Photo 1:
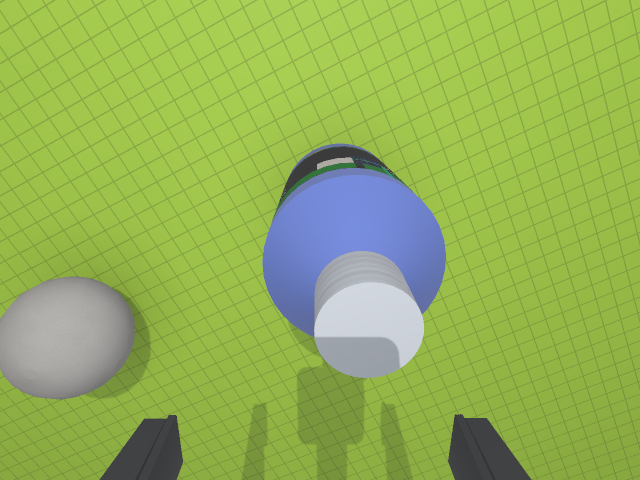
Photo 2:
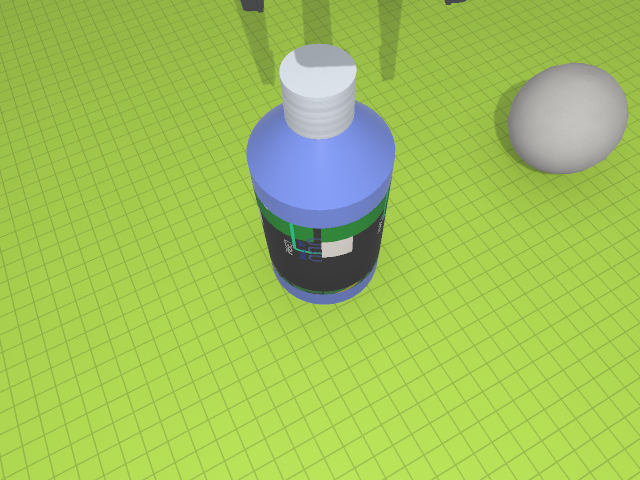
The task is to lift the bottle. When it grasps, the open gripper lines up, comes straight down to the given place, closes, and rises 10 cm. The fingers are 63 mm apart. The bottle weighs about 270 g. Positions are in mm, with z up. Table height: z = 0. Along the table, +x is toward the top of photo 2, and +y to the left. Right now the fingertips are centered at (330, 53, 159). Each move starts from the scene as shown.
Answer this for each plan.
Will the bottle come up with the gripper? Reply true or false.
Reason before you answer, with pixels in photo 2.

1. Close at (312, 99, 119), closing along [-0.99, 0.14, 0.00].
Open fingertips: (219, 179) and (254, 64)
Their height above the table: 119 mm
Way in: clear.
Between the pads: nothing. They close 11 mm to the side of it.
Answer: false

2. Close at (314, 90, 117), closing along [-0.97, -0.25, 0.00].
Open fingertips: (248, 66) and (277, 176)
Their height above the table: 117 mm
Way in: clear.
The fingers overlap it by 2 mm from their tips.
They meet a corner or a slope.
That's too steep for friction to hold.
Answer: false

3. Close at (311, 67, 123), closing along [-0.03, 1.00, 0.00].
Open fingertips: (236, 114) and (394, 108)
Their height above the table: 123 mm
Way in: clear.
The fingers overlap it by 21 mm from their tips.
Width at the pads: 27 mm
Once gripped, the pads press on it head-on.
Weight: about 270 g
Center of mass: (322, 201), 0 mm horizontally from the middle of where it's gripped
The pads can hold that.
Answer: true

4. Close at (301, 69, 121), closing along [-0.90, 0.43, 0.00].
Open fingertips: (273, 195) and (344, 82)
Their height above the table: 121 mm
Way in: clear.
The fingers overlap it by 23 mm from their tips.
Width at the pads: 29 mm
Once gripped, the pads press on it head-on.
Weight: about 270 g
Center of mass: (322, 201), 2 mm horizontally from the middle of where it's gripped
The pads can hold that.
Answer: true

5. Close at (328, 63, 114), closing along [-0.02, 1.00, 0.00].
Open fingertips: (253, 100) and (399, 95)
Their height above the table: 114 mm
Way in: clear.
The fingers overlap it by 30 mm from their tips.
They meet a corner or a slope.
That's too steep for friction to hold.
Answer: false
